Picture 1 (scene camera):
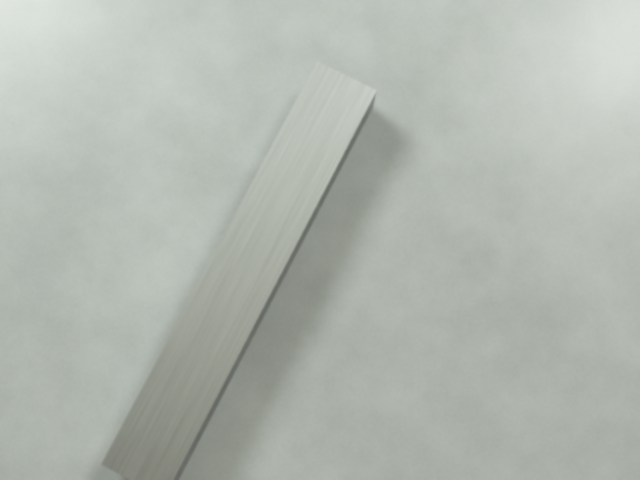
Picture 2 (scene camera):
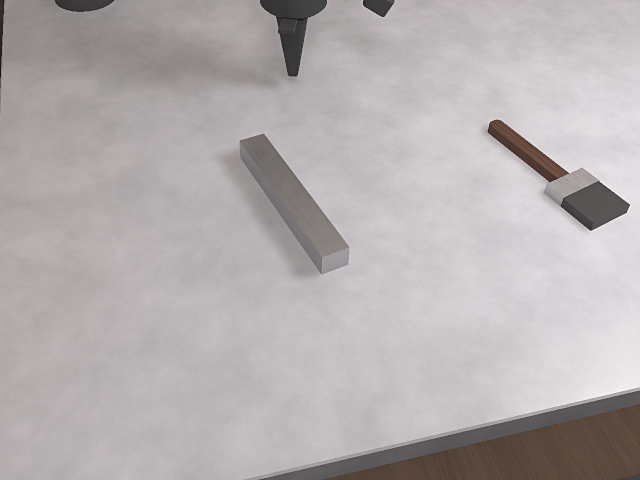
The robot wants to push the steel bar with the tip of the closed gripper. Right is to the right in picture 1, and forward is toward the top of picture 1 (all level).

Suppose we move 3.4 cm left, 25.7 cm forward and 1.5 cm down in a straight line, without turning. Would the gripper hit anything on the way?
No.
